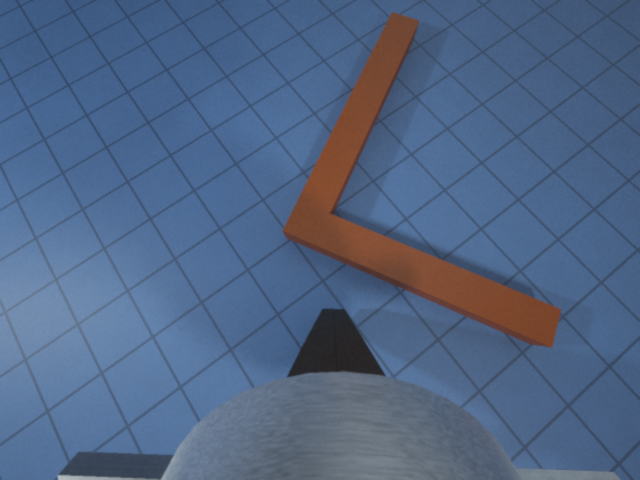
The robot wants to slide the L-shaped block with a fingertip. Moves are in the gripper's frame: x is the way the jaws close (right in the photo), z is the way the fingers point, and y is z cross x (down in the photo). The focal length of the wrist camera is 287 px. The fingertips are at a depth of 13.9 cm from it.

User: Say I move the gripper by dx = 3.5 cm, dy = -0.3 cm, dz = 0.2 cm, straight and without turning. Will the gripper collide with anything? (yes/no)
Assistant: no
